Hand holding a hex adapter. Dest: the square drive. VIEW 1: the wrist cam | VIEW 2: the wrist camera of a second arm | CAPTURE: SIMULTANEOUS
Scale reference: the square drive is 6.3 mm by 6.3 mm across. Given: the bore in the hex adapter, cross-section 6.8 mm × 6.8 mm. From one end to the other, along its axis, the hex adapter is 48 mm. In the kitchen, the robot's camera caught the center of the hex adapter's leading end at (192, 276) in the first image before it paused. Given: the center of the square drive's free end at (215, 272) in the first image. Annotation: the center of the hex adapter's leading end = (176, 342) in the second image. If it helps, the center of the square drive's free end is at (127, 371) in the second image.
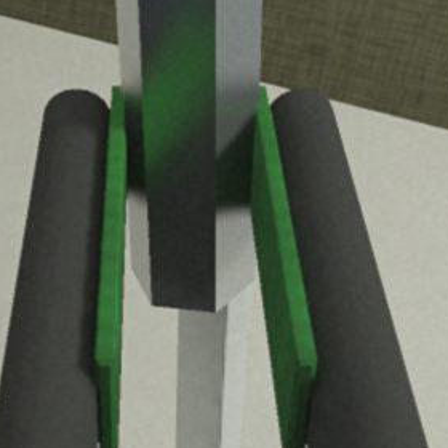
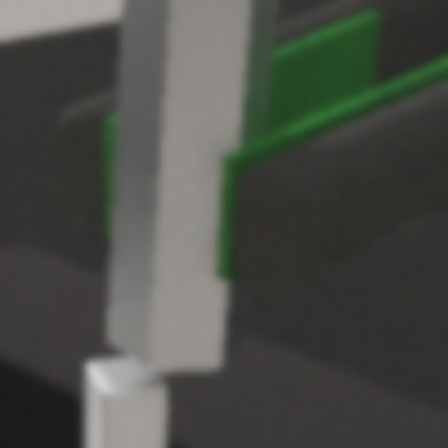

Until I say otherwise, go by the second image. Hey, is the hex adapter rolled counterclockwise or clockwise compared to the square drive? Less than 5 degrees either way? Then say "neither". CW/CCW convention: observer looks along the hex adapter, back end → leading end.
Counterclockwise

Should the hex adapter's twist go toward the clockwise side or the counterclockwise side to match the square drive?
clockwise

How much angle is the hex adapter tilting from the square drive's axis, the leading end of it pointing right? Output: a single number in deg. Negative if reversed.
-1

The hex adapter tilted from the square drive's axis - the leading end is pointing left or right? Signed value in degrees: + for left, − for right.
1

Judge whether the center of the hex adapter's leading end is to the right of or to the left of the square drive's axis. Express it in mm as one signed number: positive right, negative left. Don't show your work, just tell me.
4.6

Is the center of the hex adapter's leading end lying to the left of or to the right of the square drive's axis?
Right

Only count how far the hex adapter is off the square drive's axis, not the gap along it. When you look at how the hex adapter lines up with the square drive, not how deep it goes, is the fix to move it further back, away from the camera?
No

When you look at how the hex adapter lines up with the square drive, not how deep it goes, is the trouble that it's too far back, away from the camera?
Yes

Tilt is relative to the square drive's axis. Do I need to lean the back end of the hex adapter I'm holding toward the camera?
No.

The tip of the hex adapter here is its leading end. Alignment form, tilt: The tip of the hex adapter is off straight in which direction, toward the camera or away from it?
The tip is off straight by 2° away from the camera.
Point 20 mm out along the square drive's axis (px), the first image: (222, 118)
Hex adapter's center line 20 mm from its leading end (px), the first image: (189, 115)
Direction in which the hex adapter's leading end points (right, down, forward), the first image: [0.03, 0.83, 0.56]
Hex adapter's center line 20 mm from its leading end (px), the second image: (190, 145)
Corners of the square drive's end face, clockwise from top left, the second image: (92, 362), (146, 354), (163, 380), (108, 387)
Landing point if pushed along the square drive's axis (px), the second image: (175, 366)
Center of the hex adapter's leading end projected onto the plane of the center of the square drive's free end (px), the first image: (191, 295)

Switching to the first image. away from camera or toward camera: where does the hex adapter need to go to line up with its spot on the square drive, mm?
away from camera, 4.0 mm

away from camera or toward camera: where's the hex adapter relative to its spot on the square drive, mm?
toward camera, 4.0 mm
